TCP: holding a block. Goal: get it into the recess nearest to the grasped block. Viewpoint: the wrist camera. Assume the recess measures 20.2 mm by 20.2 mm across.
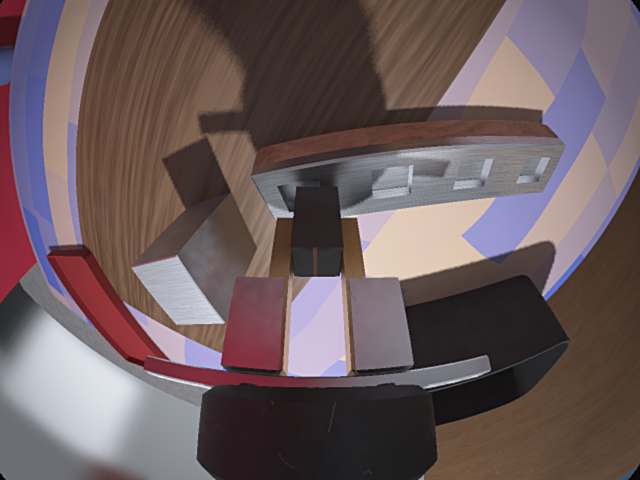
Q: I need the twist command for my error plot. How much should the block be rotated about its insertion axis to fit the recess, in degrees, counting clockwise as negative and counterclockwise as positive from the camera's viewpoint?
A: 12.4°
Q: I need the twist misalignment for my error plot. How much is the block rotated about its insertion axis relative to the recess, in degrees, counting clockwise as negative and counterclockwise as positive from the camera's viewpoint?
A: -12.4°
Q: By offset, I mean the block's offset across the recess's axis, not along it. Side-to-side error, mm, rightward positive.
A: 7.2 mm
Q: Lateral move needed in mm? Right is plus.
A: -7.2 mm
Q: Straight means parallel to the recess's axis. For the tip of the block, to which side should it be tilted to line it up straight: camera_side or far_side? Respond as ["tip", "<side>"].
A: ["tip", "camera_side"]
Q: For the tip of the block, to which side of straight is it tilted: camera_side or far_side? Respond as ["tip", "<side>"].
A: ["tip", "far_side"]
